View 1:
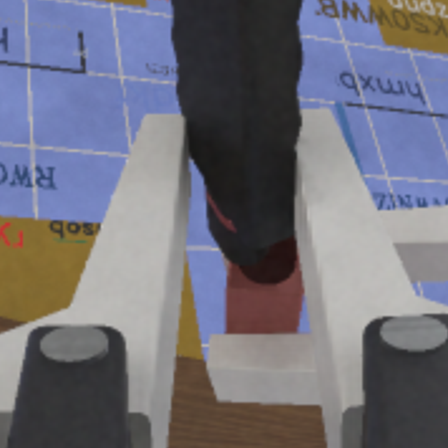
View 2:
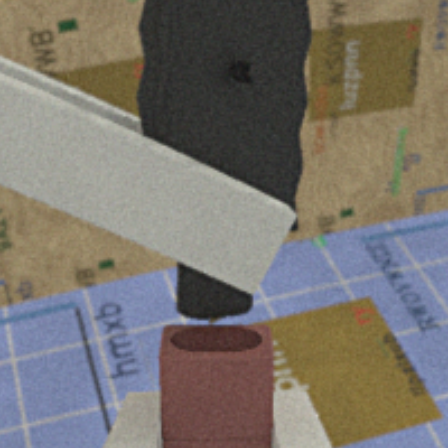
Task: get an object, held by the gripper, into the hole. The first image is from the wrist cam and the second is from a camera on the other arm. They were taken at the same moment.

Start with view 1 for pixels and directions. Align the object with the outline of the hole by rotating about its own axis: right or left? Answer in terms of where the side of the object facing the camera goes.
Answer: Left
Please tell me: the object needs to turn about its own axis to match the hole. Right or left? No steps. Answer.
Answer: Left
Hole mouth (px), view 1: (268, 248)
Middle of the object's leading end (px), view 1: (238, 237)
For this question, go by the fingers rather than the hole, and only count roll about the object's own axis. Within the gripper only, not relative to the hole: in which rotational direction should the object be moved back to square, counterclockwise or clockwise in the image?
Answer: Clockwise
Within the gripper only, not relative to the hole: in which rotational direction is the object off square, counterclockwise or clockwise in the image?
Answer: Counterclockwise
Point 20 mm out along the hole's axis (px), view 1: (276, 147)
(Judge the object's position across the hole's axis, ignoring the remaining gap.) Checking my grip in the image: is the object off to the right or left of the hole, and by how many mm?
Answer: Left, 4.0 mm
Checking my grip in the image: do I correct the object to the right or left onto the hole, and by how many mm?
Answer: Right, 4.0 mm
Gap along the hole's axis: 2.4 mm
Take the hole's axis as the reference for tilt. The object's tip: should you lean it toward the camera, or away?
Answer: away
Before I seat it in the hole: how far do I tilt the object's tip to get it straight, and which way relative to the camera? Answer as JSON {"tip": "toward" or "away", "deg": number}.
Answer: {"tip": "away", "deg": 3}
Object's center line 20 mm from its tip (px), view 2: (222, 157)
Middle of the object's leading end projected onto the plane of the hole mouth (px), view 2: (214, 326)
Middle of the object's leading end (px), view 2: (214, 309)
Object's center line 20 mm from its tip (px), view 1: (234, 125)
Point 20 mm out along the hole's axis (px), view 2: (214, 184)
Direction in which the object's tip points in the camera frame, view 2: [-0.04, 0.91, 0.41]
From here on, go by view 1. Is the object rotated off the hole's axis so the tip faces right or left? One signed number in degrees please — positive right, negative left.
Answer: 3
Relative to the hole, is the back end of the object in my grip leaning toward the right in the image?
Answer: No
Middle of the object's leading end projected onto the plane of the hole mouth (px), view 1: (238, 247)
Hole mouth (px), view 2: (216, 339)
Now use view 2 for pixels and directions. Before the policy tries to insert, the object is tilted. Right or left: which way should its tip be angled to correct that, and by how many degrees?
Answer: Right, 3 degrees
